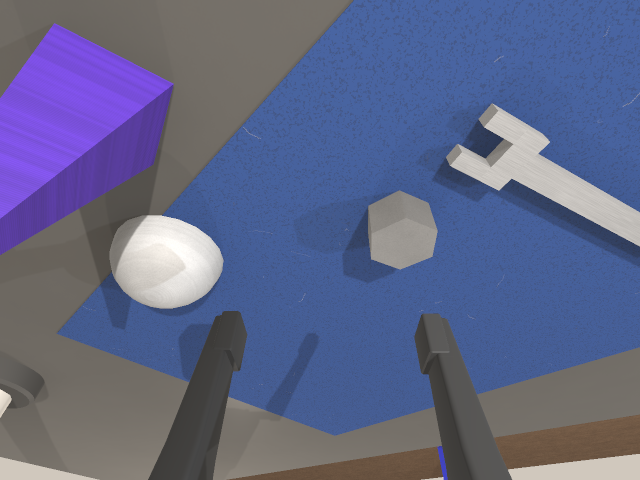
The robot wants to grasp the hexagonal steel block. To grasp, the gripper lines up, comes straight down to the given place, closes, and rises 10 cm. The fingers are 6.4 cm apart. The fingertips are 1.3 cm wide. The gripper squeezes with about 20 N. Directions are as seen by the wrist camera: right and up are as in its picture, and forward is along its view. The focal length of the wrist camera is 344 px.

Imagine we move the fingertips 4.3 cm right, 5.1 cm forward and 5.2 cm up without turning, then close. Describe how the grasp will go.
It slips out as the fingers close.

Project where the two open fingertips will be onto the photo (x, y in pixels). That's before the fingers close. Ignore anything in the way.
[347, 200] and [472, 200]

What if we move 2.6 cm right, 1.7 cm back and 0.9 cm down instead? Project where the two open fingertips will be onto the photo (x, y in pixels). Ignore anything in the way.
[314, 365] and [516, 368]

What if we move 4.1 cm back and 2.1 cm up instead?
[208, 280] and [464, 282]

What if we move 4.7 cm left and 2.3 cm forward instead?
[148, 310] and [293, 312]

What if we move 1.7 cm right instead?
[289, 323] and [463, 325]

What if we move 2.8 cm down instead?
[244, 398] and [417, 401]

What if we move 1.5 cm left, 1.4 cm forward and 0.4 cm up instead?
[214, 306] and [369, 308]

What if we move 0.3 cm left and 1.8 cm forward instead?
[247, 313] and [399, 314]

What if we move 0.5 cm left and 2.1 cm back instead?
[214, 339] and [421, 342]
